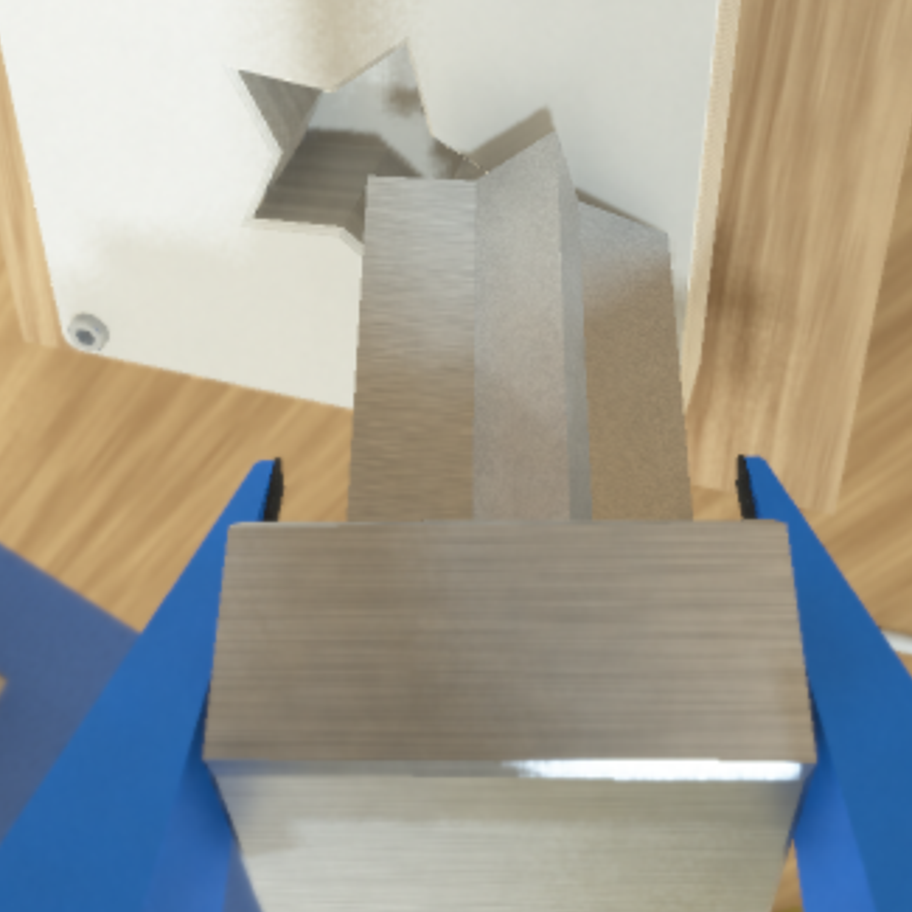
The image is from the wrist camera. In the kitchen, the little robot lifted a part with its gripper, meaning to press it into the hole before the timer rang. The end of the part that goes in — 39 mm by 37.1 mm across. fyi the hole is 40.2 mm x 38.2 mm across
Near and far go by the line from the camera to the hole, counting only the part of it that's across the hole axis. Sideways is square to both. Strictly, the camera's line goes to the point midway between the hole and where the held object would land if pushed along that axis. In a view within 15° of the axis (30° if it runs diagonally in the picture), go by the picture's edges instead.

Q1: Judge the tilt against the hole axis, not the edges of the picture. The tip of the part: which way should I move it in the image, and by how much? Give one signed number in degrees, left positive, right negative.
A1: -19°

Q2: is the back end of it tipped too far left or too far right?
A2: right

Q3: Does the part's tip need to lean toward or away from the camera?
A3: It needs to lean away from the camera.

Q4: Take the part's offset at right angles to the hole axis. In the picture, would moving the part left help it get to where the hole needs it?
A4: Yes

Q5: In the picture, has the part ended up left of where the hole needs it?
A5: No

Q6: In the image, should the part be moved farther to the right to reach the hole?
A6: No
